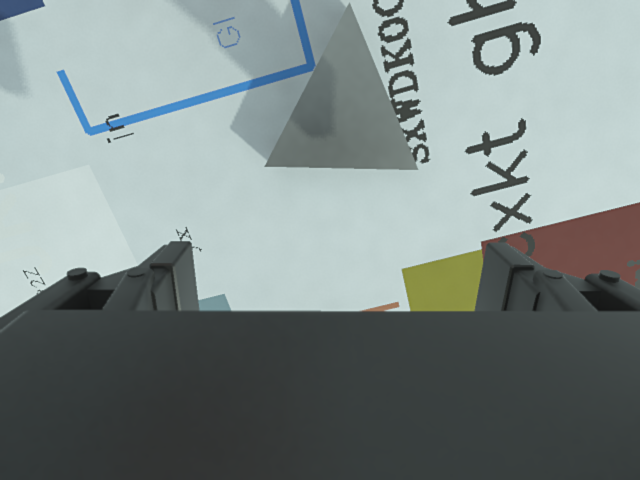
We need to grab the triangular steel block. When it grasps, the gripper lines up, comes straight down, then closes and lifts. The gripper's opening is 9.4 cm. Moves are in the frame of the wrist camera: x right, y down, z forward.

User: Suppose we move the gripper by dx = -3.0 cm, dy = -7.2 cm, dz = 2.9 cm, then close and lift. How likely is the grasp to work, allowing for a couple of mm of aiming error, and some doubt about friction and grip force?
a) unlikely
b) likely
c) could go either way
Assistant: a

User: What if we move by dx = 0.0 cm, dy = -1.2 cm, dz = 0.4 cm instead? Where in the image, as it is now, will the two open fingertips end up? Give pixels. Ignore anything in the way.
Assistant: (199, 240) and (475, 242)

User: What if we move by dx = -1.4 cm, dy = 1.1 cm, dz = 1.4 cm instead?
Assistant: (168, 302) and (424, 303)
